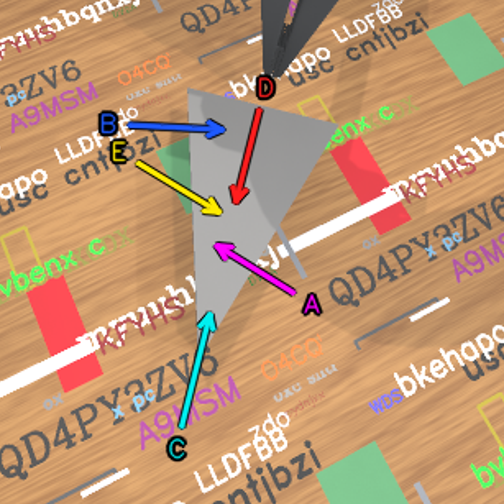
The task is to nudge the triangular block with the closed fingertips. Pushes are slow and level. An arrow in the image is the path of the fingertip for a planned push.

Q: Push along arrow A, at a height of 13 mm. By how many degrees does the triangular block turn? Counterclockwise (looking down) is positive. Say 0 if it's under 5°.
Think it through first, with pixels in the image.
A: The push goes from (293, 292) to (217, 245).
In the image, it goes mostly left.
The center of mass is at (238, 197). Projected to the push's height, it's at (236, 202).
The push's line passes below the center of mass.
Pushing left, below the center of mass, turns it clockwise.
Answer: -29
